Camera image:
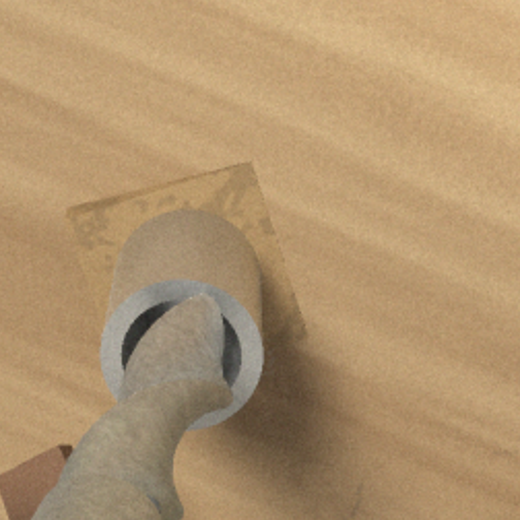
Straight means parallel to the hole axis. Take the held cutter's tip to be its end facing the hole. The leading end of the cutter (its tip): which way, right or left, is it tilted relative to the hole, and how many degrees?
Right, 9°
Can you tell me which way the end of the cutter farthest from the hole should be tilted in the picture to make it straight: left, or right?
Right
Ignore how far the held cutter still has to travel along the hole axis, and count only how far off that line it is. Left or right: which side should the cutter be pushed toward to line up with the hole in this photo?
left
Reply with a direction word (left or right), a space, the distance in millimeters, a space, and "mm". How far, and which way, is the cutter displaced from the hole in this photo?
right 1.8 mm
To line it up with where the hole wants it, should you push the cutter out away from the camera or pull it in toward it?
Push out
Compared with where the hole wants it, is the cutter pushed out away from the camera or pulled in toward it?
Pulled in
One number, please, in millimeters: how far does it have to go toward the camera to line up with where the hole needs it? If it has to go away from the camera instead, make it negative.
-1.8 mm
